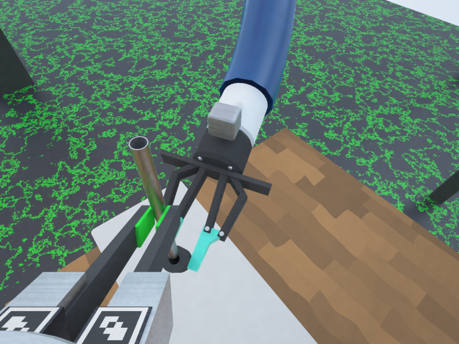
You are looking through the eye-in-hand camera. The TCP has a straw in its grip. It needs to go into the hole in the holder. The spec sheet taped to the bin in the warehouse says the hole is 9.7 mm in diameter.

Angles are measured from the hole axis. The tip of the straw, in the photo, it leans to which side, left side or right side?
left

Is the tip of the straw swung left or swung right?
It's swung left.

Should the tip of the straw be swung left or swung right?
It should be swung right.

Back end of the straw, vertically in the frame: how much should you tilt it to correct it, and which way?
17.6°, down

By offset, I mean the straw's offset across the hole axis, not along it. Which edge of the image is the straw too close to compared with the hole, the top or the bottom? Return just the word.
top

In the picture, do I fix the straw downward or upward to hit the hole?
Fix it downward in the picture.
